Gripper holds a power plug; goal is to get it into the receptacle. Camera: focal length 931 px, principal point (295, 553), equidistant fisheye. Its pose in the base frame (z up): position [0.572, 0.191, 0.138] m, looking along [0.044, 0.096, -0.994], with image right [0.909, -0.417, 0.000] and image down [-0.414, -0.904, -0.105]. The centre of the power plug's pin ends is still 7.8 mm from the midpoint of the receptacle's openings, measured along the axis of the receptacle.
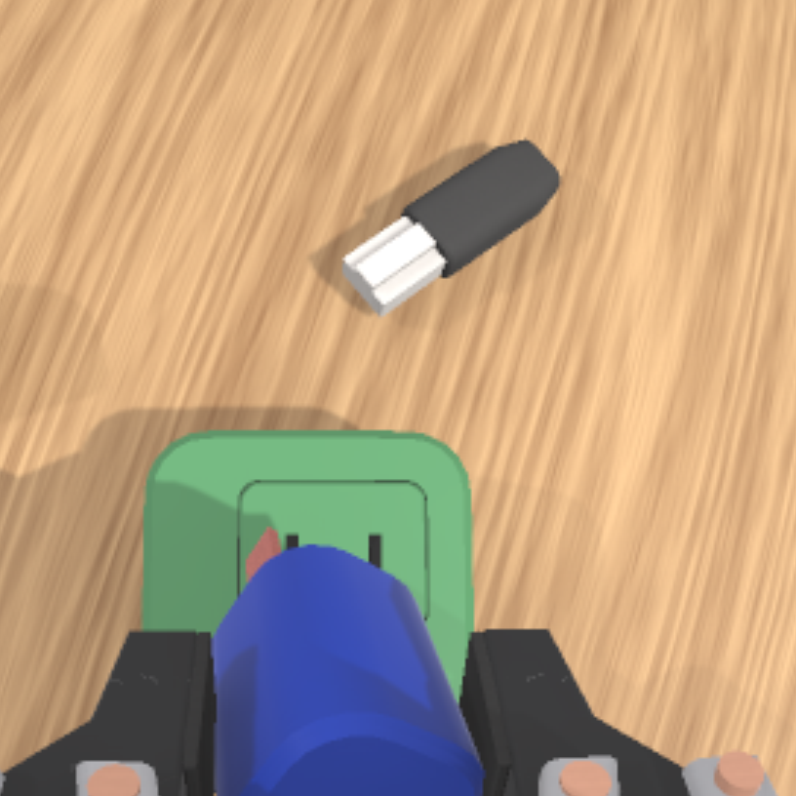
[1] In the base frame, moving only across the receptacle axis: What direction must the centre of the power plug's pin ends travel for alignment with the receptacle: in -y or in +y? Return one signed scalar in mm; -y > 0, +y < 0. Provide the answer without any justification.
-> +0.3

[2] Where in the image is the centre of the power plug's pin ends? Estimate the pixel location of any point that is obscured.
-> (298, 564)

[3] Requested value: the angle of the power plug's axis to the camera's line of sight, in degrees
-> 30°

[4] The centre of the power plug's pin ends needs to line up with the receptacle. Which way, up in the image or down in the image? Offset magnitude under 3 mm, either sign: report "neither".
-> neither

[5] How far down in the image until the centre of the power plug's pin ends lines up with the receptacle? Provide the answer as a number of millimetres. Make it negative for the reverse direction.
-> -2.1

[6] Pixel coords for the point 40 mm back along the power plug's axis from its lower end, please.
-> (337, 744)

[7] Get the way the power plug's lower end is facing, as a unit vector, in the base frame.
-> [0.14, 0.55, -0.82]

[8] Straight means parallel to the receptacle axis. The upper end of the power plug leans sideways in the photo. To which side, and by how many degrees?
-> Right, 6°

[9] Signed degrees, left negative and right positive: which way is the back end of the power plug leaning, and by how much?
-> +6°

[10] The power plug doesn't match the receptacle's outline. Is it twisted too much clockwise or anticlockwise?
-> clockwise

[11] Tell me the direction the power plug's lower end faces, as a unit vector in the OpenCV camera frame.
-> [-0.10, -0.47, 0.88]

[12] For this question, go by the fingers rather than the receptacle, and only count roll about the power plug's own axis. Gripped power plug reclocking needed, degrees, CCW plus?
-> +32°

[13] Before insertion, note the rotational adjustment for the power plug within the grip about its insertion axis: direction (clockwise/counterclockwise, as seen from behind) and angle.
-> Counterclockwise, 32°

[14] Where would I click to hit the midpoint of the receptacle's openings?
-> (333, 555)

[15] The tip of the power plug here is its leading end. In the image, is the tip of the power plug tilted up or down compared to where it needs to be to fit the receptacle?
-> up

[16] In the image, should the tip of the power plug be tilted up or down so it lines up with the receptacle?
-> down

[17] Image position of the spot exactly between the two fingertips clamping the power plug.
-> (338, 689)

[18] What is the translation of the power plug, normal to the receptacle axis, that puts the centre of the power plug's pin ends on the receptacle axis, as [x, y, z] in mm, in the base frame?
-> [5.7, -0.3, 0.0]

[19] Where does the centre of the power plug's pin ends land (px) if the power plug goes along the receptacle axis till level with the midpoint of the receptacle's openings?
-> (298, 569)
